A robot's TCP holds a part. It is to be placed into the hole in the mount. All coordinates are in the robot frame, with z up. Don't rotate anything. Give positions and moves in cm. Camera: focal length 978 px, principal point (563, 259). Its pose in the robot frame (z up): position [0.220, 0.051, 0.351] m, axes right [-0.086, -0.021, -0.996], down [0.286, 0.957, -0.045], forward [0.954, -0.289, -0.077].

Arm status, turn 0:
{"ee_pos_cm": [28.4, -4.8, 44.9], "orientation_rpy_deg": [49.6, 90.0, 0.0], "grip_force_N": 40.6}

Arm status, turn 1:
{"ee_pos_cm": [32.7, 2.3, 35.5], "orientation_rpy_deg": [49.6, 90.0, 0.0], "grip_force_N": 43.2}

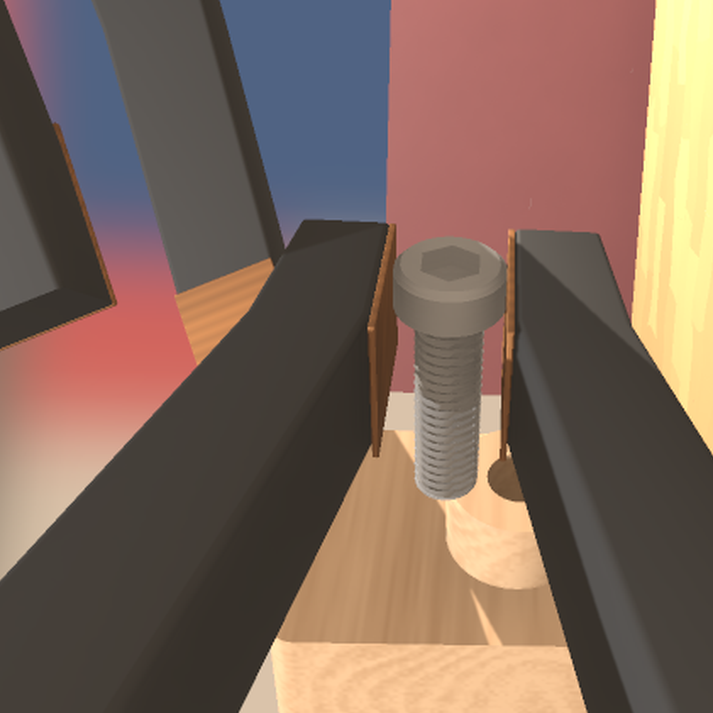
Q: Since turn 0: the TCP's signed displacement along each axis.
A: [4.3, 7.1, -9.4]
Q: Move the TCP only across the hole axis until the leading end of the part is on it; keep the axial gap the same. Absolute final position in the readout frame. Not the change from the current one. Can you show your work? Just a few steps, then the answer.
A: Now at [32.7, 2.3, 35.5]
Move by [0.2, -0.3, -1.0]
x: 32.7 + 0.2 = 32.9
y: 2.3 - 0.3 = 2.0
z: 35.5 - 1.0 = 34.5
So: [32.9, 2.0, 34.5]
